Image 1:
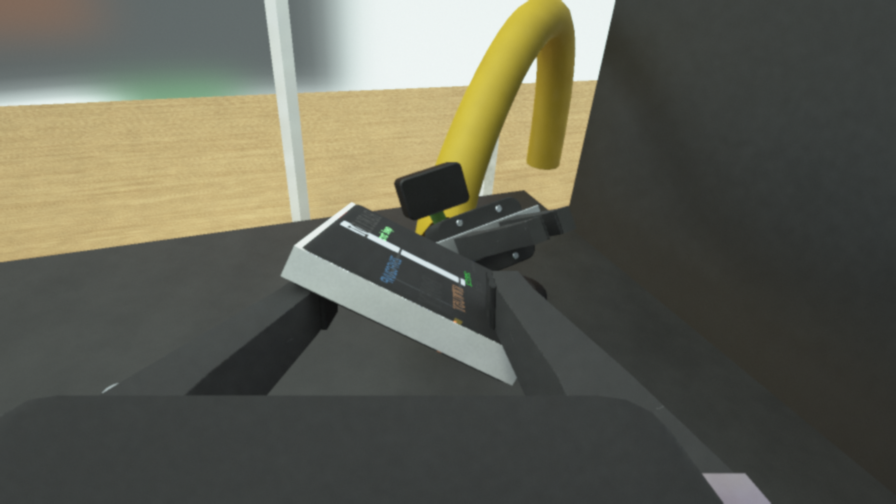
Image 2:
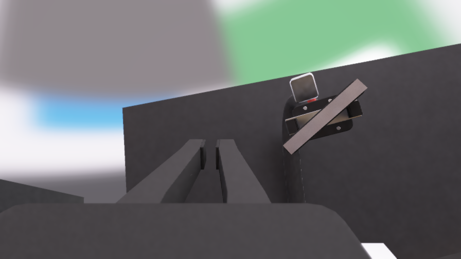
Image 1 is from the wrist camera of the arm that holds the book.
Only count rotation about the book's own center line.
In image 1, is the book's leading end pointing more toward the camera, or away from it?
away
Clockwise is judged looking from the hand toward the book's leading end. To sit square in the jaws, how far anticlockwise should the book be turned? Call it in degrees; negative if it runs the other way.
27
